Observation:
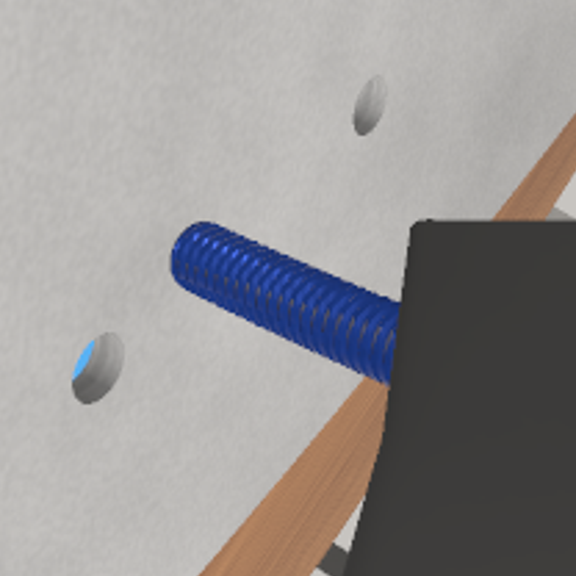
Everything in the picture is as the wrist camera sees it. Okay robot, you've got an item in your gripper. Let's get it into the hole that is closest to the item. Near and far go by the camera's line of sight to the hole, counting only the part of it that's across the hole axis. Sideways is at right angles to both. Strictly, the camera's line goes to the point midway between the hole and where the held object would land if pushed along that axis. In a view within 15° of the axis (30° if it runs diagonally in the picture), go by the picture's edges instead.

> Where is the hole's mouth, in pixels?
(99, 368)
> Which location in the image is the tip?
(196, 255)
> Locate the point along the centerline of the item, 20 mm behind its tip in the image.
(383, 339)
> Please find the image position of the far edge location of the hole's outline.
(118, 376)
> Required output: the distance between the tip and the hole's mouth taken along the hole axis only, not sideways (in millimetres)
4.8 mm
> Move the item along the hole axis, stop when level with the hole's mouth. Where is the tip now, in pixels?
(150, 233)
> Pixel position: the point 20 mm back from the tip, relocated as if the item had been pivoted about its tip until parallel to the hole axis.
(416, 350)
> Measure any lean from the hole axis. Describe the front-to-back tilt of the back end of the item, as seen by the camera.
Leaning toward the camera
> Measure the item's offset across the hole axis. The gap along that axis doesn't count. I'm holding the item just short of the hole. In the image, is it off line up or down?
up
